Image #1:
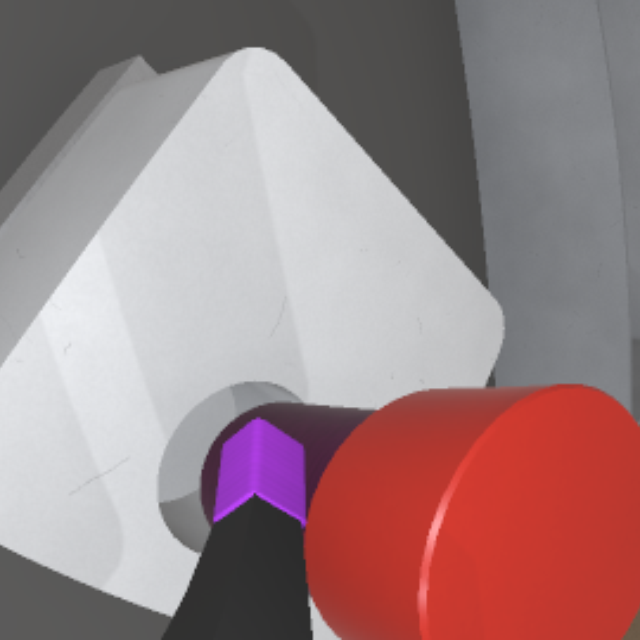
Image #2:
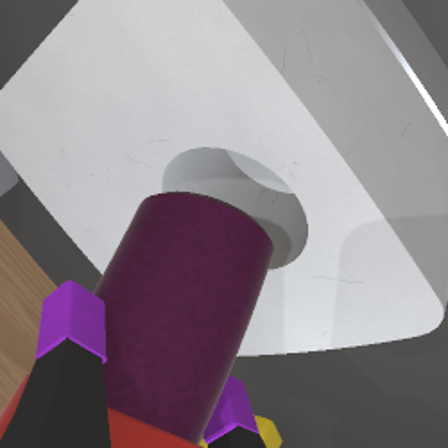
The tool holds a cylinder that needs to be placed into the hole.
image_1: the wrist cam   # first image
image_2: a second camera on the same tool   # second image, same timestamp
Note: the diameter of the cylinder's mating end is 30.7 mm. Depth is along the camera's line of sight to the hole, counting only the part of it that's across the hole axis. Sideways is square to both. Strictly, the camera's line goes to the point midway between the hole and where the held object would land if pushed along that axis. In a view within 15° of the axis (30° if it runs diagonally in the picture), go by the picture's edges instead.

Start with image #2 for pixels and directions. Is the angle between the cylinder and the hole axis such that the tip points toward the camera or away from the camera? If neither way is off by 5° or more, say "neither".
toward

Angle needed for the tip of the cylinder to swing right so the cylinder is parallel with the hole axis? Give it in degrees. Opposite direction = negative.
13
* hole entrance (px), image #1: (244, 472)
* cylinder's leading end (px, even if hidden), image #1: (277, 482)
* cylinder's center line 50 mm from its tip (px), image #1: (464, 534)
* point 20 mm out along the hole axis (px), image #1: (315, 508)
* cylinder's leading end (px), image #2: (207, 227)
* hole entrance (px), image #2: (231, 213)
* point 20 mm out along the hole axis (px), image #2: (185, 276)
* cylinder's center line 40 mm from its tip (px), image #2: (127, 398)
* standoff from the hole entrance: 6.7 mm
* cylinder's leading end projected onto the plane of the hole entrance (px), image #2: (221, 208)
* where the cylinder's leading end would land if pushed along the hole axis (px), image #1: (255, 470)

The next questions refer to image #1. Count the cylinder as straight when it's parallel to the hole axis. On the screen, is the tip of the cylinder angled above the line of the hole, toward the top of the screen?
No
